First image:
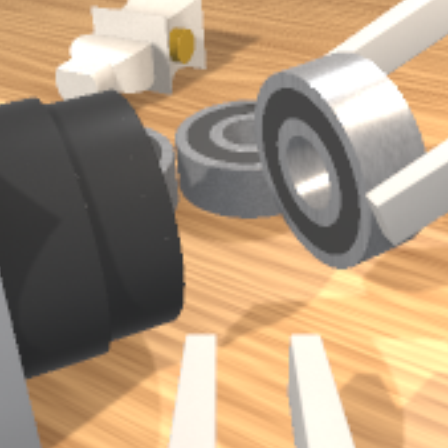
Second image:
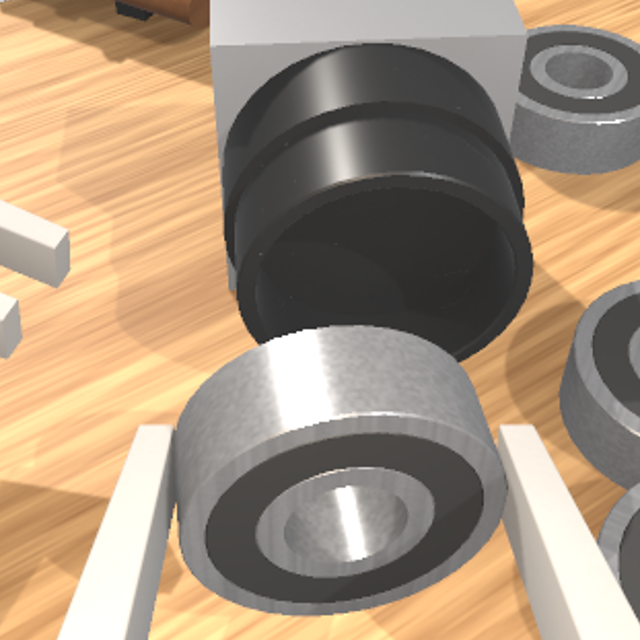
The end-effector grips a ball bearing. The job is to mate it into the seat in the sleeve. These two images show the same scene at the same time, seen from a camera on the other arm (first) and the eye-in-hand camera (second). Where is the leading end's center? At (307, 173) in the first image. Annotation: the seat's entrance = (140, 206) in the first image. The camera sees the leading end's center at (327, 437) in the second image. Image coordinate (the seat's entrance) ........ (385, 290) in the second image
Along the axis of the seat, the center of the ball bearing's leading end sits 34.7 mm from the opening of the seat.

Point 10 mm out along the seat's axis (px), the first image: (182, 194)
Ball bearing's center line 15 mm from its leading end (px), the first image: (363, 150)
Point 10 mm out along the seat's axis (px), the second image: (393, 332)
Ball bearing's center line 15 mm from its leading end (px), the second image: (345, 522)
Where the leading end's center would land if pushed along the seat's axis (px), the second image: (310, 273)
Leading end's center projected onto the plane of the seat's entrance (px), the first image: (159, 215)

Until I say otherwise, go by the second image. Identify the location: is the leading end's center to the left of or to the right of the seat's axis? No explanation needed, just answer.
Left

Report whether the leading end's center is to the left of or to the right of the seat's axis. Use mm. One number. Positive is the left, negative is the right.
12.4

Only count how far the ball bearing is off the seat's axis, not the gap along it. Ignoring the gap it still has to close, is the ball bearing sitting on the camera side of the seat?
Yes

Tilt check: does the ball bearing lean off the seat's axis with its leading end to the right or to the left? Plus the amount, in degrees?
Left, 5 deg

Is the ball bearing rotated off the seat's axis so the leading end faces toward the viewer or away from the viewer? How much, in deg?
Away, 3 deg

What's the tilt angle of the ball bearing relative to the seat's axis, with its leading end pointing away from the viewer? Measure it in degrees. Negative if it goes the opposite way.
3

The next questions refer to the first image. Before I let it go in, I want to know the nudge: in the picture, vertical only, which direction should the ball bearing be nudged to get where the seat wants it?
Up
